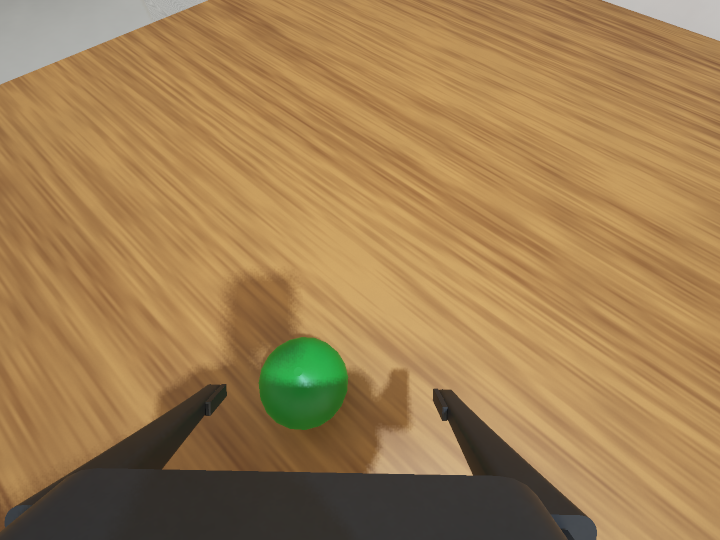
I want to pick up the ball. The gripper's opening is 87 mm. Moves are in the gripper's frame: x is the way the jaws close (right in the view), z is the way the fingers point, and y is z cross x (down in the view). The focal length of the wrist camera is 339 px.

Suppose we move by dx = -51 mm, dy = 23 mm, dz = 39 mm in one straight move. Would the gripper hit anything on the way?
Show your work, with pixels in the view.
Path of the gripper's tip: (330, 392) to (240, 398)
Height above the table: 52 mm to 7 mm
After 51 mm, a finger hits the ball at (345, 394).
Answer: Yes.

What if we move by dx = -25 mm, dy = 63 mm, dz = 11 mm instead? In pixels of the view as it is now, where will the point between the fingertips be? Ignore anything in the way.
(277, 508)

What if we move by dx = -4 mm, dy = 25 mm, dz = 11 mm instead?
(322, 433)
